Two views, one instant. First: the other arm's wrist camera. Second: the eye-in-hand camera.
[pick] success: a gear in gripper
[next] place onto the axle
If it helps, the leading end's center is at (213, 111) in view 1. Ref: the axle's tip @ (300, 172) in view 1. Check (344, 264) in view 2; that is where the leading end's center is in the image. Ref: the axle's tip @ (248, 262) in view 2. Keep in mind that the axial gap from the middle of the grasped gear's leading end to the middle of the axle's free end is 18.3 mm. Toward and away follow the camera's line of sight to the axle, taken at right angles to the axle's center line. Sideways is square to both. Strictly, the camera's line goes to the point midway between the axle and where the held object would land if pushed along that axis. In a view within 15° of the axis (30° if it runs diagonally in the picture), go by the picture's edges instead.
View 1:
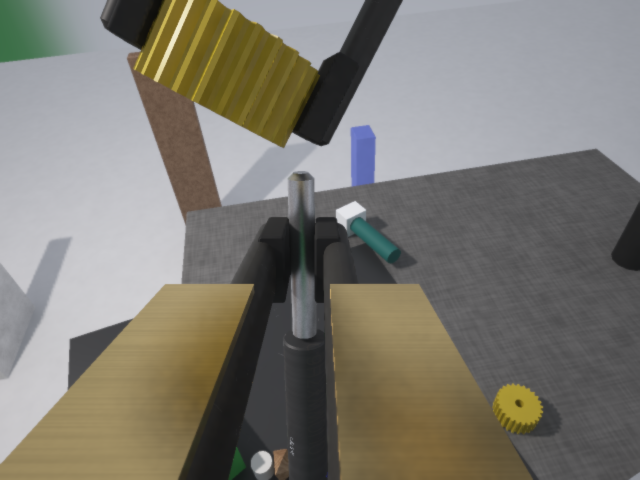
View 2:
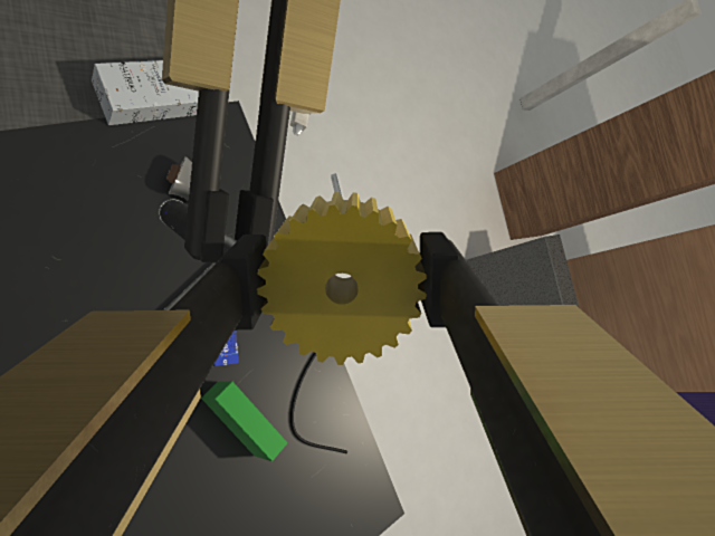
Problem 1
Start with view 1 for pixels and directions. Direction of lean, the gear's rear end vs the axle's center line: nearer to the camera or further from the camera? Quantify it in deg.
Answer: further, 5°
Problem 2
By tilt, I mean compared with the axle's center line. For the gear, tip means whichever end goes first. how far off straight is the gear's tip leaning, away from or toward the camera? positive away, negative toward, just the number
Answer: -5°
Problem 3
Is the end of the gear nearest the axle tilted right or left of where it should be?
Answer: left
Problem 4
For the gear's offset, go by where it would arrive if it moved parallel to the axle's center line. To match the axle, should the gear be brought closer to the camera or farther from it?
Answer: Farther
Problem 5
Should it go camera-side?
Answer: No.
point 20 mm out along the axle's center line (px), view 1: (298, 103)
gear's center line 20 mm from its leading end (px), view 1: (244, 43)
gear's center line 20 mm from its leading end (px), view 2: (342, 286)
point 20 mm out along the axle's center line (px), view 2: (270, 276)
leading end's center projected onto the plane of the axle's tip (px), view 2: (319, 253)
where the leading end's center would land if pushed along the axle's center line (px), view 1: (218, 175)
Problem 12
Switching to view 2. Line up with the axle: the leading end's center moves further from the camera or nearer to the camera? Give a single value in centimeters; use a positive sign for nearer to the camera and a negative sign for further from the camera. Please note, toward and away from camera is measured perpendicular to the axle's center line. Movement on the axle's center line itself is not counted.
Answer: 2.04
